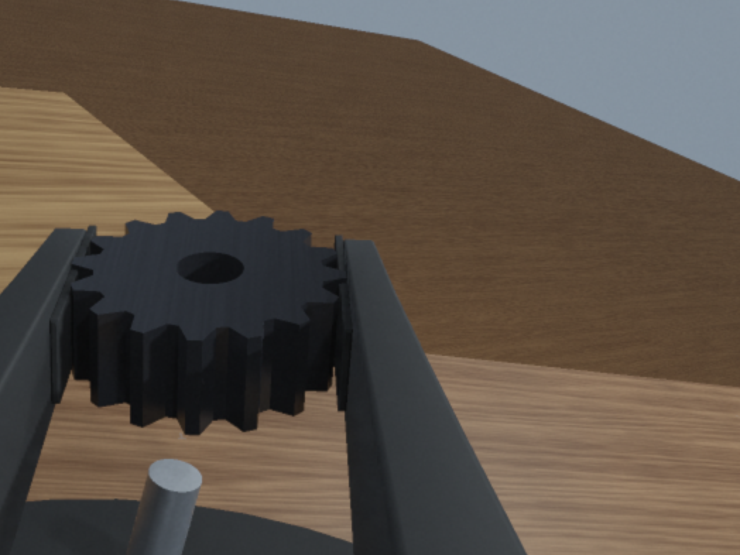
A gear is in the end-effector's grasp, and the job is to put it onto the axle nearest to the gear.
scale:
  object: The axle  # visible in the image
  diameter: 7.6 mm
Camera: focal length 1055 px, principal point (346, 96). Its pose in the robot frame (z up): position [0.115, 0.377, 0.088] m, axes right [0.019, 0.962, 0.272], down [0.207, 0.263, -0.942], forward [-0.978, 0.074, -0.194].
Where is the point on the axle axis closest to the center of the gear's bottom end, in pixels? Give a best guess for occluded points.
(212, 342)

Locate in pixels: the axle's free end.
(175, 475)

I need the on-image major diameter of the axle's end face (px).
54

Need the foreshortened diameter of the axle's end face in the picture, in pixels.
31

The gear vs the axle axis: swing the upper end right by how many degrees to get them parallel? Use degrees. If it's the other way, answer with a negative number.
12

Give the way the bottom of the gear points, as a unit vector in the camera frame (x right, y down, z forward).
[-0.07, 0.95, 0.31]

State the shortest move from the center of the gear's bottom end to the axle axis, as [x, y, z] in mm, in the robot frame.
[-3.5, 0.3, 0.0]

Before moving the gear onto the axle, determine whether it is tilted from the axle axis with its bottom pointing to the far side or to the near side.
Far side

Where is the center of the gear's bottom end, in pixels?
(207, 353)

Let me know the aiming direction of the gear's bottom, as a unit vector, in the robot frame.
[-0.11, 0.21, -0.97]

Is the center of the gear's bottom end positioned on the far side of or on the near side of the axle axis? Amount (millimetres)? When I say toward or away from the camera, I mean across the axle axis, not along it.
3.5 mm to the near side

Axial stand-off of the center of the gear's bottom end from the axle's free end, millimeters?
20.6 mm

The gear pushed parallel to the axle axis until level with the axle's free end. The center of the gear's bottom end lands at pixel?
(170, 488)

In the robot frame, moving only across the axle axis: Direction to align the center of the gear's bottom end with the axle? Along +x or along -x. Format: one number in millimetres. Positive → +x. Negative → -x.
-3.5

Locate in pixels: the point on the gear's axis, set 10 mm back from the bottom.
(209, 286)
